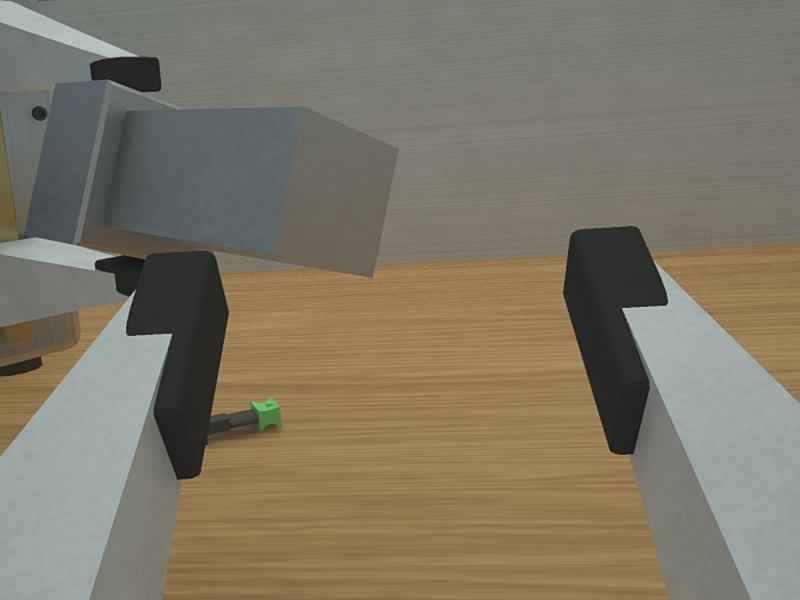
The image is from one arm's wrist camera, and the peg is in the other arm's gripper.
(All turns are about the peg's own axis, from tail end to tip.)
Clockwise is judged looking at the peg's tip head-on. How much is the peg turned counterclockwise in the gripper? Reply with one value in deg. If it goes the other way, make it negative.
-20
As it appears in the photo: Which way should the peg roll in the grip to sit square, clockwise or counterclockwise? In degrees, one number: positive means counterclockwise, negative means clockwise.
20
